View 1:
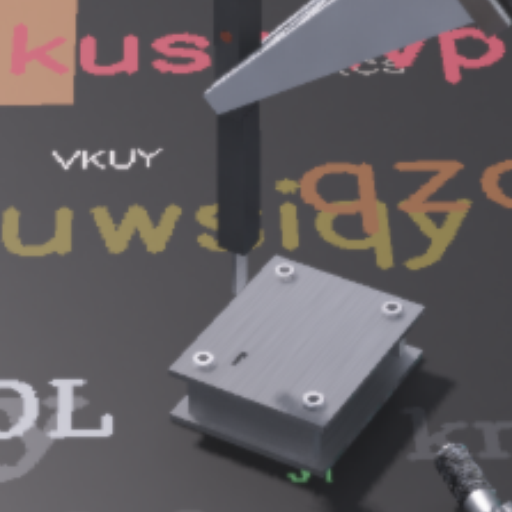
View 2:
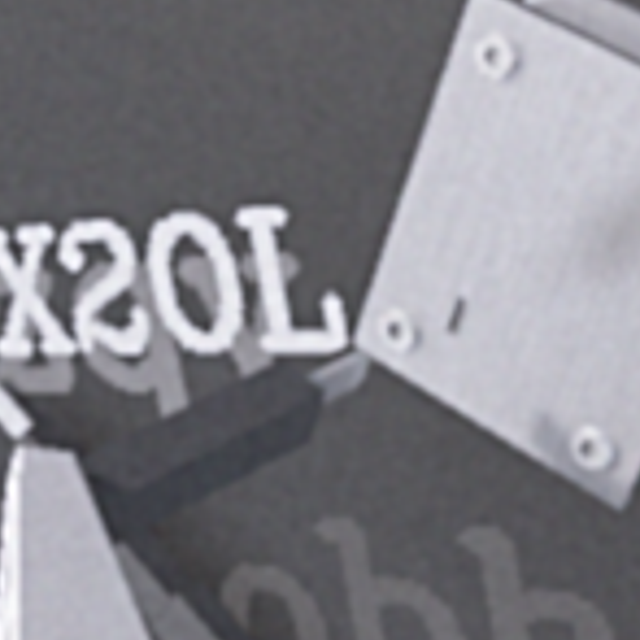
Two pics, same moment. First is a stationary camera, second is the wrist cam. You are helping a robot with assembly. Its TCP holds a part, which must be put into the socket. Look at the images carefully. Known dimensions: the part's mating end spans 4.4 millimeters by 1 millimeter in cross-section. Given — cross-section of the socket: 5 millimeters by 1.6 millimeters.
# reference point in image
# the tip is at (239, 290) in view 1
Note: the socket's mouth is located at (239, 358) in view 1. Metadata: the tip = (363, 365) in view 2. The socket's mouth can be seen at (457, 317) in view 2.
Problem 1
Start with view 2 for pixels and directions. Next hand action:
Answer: It's lined up and straight, so push it straight in.

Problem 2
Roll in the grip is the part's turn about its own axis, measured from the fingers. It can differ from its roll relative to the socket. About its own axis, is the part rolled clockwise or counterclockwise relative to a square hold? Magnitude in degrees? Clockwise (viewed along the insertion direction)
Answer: Hard to tell from this view: somewhere between 4° clockwise and 24° counterclockwise. A closer look or another angle would help.

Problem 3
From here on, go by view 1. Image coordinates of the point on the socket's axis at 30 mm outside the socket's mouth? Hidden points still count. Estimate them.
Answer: (239, 250)

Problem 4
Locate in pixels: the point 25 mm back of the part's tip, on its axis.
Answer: (238, 196)

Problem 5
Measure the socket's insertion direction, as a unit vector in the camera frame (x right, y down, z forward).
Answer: [0.01, 0.80, 0.61]

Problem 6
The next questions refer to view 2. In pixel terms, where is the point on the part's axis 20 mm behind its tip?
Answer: (252, 422)

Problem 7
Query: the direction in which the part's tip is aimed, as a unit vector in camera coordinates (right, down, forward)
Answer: [0.70, -0.33, 0.63]

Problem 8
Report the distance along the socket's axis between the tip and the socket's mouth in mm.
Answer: 19.0 mm

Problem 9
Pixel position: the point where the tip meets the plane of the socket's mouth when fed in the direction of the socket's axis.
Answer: (457, 317)

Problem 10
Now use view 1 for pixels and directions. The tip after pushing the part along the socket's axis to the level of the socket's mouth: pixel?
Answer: (239, 358)
